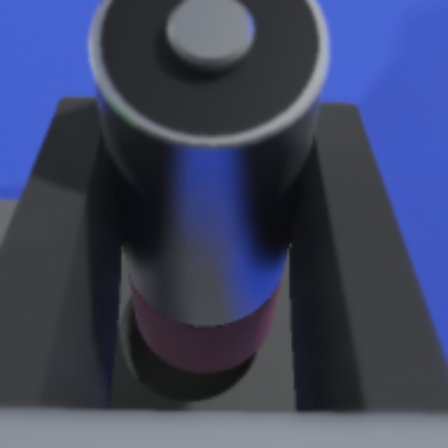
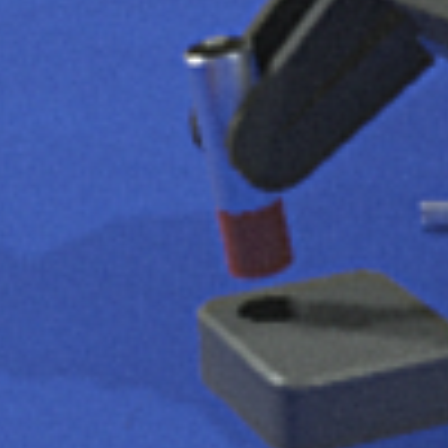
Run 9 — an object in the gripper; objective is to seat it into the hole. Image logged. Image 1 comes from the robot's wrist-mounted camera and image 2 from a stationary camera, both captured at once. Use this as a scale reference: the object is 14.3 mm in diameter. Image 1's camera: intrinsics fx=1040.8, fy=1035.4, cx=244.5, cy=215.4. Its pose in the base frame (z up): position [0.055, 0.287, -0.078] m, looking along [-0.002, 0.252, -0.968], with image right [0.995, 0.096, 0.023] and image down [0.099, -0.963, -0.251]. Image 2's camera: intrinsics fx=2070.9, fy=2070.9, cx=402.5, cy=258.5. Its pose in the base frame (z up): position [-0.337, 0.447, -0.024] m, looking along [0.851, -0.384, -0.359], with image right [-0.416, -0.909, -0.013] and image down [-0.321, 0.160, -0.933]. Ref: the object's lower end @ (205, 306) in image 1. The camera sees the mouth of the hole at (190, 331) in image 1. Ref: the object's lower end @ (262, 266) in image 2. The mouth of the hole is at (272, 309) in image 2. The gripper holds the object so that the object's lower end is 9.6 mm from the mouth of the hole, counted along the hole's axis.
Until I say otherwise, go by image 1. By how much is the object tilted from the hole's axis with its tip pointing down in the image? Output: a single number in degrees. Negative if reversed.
9
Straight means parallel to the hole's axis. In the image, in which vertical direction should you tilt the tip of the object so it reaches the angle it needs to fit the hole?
Up
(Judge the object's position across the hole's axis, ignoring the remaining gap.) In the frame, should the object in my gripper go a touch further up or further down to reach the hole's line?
down
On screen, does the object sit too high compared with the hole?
Yes
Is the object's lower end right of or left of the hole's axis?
Right
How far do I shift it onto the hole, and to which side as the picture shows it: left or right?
1.8 mm to the left
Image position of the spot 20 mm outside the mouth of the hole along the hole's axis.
(184, 300)
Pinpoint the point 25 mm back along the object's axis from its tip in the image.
(207, 208)
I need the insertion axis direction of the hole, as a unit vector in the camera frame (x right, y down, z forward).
[-0.02, 0.25, 0.97]
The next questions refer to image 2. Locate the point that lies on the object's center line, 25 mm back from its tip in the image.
(240, 158)
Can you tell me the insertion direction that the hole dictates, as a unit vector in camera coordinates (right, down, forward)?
[0.01, 0.93, 0.36]
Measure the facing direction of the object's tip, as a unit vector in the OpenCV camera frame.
[0.15, 0.90, 0.41]
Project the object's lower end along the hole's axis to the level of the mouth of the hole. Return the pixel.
(263, 307)
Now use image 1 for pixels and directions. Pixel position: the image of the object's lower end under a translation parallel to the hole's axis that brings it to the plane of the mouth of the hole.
(206, 320)
